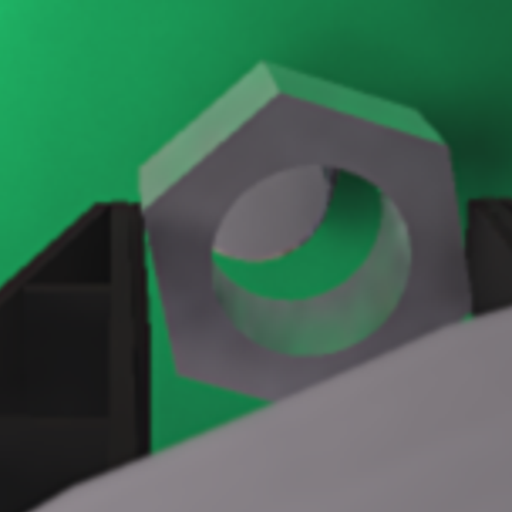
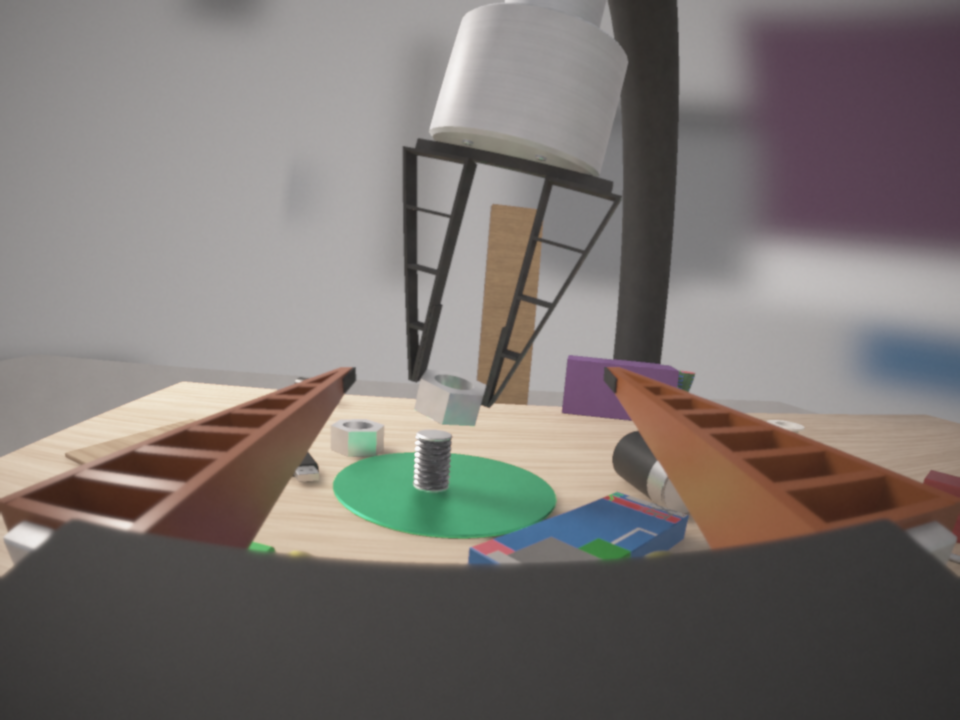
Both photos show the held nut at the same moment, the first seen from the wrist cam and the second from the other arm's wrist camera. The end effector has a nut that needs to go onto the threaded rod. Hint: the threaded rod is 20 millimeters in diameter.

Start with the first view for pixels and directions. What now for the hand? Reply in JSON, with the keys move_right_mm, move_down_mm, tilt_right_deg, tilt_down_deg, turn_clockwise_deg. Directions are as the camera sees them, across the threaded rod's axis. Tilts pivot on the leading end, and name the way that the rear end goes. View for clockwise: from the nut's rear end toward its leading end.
{"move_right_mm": -6.2, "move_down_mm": -1.0, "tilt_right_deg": -12, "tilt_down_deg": -6, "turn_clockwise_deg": 0}
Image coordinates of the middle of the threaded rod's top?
(251, 186)
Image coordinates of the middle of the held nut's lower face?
(292, 215)
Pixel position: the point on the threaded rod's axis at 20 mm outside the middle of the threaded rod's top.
(231, 217)
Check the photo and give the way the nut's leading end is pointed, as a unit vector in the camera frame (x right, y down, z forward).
[0.00, -0.16, 0.99]
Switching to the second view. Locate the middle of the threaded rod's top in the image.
(434, 433)
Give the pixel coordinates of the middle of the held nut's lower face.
(446, 412)
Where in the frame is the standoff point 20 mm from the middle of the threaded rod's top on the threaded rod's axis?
(436, 397)
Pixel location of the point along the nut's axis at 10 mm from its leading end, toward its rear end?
(451, 394)
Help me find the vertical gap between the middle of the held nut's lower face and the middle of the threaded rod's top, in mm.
12.9
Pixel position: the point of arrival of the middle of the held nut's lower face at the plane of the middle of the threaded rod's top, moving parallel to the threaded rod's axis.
(445, 436)
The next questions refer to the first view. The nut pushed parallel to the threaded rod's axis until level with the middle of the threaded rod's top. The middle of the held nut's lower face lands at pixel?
(301, 195)
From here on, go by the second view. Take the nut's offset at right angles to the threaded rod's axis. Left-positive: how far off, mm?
-5.6 mm
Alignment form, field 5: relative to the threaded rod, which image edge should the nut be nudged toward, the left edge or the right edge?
Left edge
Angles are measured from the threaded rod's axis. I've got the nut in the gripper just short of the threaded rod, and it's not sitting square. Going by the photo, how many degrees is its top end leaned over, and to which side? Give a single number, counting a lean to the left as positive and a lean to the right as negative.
-9°
